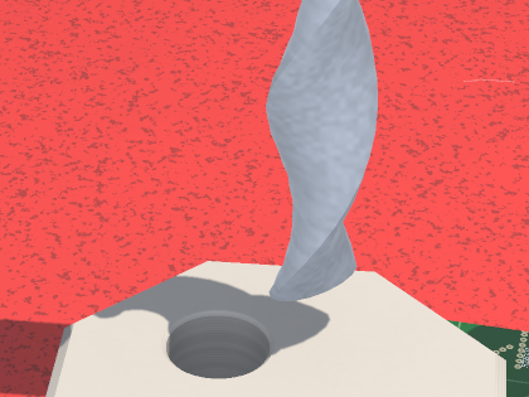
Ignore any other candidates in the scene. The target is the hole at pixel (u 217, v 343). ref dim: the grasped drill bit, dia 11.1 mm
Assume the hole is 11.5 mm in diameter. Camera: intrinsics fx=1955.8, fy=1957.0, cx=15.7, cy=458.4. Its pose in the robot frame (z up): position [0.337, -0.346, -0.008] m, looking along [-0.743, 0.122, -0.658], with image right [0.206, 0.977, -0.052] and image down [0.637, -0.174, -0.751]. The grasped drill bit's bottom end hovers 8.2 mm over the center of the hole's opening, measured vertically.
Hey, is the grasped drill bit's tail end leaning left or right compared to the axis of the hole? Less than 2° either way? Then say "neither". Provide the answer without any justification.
neither
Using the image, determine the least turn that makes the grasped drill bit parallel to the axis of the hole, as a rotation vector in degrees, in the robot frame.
[-2, -3, 0]
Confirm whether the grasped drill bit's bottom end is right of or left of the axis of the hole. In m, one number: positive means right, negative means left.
0.0101
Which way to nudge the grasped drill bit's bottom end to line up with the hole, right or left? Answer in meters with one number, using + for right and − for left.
-0.0101
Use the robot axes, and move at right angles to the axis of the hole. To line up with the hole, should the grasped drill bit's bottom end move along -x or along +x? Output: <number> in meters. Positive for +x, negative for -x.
-0.0020
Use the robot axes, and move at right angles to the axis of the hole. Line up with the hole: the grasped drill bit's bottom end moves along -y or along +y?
-y
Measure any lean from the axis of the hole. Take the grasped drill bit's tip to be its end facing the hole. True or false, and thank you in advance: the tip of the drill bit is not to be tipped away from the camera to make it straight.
True
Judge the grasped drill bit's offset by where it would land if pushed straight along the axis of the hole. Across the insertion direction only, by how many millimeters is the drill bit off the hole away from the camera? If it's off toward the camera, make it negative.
+1.3 mm
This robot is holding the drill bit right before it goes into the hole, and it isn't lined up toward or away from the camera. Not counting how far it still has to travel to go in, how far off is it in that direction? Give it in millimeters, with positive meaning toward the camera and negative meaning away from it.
-1.3 mm
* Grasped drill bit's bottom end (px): [313, 279]
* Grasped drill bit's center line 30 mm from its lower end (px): [325, 39]
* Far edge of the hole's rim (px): [219, 312]
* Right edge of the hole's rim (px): [269, 345]
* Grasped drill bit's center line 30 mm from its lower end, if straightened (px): [327, 30]
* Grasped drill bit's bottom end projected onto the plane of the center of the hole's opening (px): [309, 339]
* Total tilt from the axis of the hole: 3°
